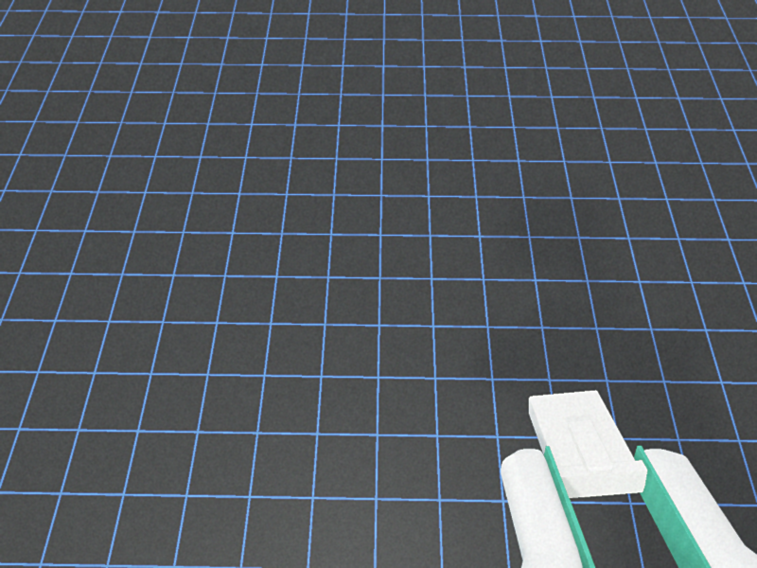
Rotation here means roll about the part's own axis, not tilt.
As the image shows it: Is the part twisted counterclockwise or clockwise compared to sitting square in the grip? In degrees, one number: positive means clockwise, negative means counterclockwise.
-7
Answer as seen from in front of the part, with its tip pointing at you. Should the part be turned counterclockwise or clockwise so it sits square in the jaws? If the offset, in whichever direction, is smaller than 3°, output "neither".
Counterclockwise
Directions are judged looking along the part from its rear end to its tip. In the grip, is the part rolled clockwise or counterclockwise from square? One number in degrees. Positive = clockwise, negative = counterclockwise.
-7
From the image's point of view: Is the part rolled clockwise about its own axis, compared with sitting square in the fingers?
No
